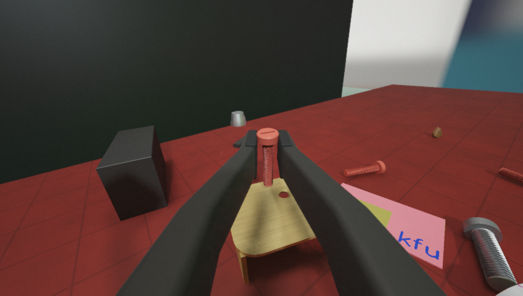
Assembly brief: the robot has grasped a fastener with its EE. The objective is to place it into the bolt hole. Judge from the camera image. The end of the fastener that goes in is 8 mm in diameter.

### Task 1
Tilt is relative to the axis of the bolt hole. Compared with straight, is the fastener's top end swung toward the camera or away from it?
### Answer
The top end is swung toward the camera.
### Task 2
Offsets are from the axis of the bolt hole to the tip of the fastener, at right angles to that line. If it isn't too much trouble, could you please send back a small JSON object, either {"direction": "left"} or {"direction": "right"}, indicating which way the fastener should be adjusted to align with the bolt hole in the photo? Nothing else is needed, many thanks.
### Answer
{"direction": "right"}
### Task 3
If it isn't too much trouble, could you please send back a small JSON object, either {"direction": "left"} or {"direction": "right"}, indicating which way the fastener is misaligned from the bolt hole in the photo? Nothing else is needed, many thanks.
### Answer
{"direction": "left"}
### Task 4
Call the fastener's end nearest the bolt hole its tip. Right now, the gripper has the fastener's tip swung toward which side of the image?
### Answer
Left
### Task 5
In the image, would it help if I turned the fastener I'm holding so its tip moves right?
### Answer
Yes
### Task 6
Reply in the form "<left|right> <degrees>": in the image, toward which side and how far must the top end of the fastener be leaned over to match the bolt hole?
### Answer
left 2
